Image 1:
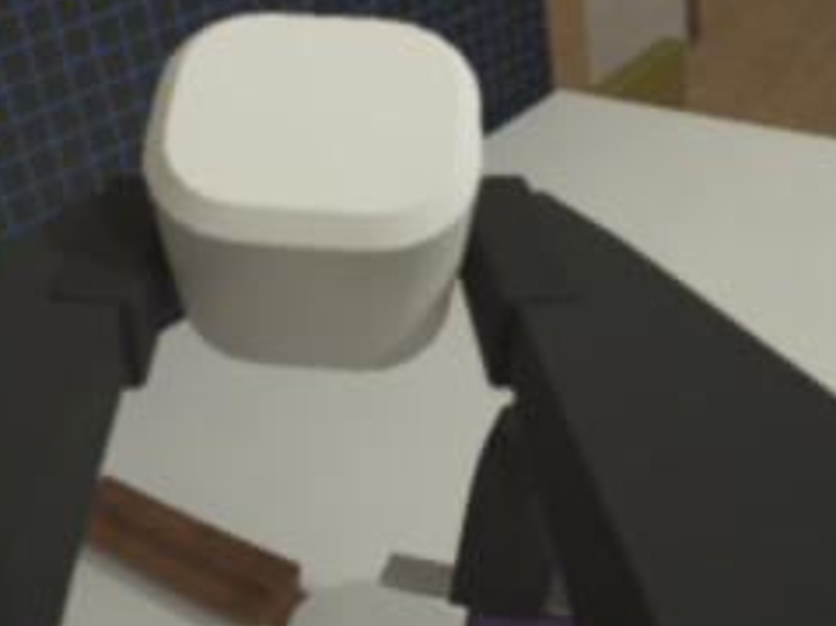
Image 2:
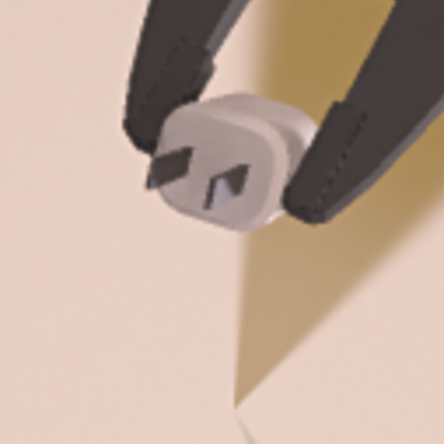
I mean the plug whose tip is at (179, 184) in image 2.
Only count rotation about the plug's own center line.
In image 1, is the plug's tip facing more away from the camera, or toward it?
Away

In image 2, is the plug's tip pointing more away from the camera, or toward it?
Toward
